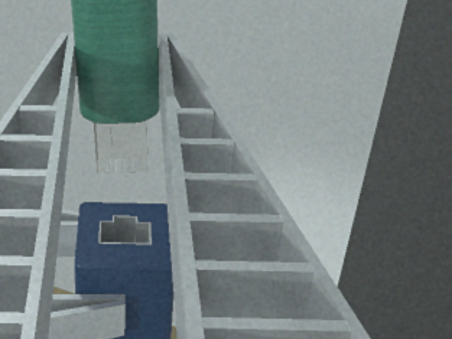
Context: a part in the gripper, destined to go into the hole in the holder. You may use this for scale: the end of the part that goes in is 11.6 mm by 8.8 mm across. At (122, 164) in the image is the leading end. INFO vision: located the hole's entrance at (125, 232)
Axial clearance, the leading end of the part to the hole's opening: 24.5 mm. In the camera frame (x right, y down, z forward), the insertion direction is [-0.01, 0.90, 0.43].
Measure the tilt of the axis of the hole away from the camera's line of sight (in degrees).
48°
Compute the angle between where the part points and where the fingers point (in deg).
93°
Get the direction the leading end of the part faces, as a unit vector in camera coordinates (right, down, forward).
[0.05, 0.91, 0.42]
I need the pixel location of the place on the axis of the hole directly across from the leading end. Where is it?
(127, 152)
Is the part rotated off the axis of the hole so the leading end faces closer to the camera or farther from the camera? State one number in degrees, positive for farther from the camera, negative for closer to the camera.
-1
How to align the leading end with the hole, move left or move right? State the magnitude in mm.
right, 0.9 mm
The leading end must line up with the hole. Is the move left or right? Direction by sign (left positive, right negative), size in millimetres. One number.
-0.9
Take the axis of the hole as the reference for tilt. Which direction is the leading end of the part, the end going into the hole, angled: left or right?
right
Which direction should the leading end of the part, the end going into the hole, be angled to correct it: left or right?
left
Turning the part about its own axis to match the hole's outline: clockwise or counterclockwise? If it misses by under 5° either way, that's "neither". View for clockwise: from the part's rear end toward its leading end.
neither
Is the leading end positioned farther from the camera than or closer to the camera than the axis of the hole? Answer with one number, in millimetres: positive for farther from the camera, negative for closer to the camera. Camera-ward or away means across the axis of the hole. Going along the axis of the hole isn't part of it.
-4.6
